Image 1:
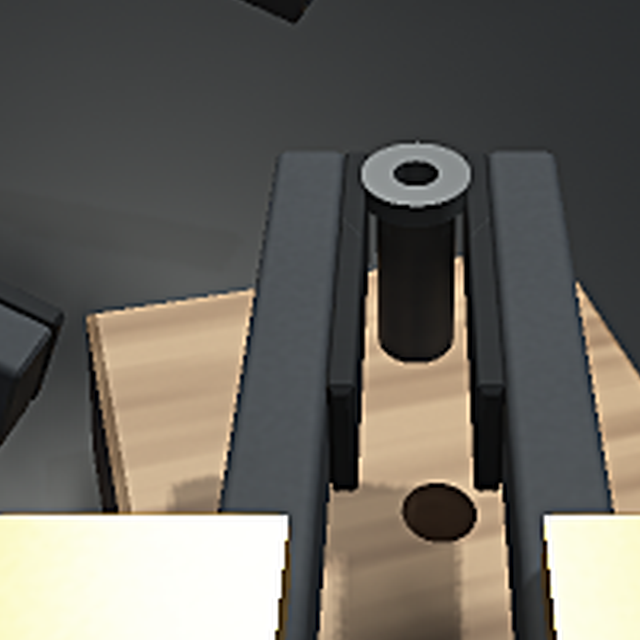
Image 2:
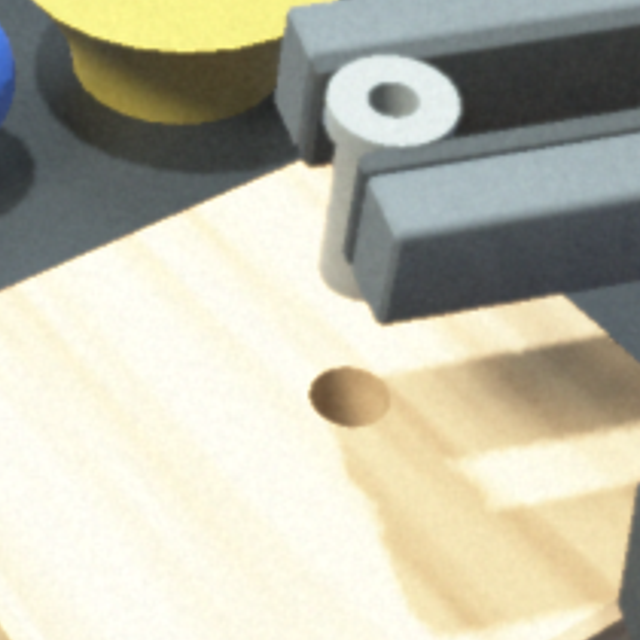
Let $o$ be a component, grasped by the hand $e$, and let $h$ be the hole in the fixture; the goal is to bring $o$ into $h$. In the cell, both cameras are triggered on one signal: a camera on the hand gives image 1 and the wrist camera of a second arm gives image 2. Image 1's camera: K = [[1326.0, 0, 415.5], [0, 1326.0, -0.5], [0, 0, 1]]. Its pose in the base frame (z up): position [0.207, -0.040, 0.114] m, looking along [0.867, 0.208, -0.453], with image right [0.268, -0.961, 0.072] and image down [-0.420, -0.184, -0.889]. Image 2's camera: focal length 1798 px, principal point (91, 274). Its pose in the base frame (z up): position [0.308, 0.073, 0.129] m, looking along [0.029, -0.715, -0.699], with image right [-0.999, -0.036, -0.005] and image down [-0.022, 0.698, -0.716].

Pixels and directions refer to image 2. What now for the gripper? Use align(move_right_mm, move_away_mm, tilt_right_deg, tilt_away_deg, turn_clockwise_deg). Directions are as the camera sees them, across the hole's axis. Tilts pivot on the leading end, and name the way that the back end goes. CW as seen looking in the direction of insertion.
align(0.5, 4.0, -2, 4, 0)
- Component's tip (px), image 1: (415, 337)
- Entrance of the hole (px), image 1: (439, 512)
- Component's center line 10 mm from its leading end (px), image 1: (415, 241)
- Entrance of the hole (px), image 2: (349, 396)
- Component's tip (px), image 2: (361, 269)
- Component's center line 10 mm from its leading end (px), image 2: (379, 171)
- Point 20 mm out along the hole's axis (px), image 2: (375, 214)
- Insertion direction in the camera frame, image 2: [0.00, 0.72, 0.70]
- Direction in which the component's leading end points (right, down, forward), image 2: [-0.02, 0.67, 0.75]
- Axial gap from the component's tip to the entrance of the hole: 1.8 cm
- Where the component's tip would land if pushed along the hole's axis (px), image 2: (338, 432)
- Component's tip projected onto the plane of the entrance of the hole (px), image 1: (401, 491)
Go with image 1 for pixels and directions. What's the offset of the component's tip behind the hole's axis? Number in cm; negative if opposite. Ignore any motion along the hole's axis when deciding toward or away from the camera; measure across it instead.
0.2
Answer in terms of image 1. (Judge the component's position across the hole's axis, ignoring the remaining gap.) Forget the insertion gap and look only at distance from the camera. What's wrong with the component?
Too far from the camera.
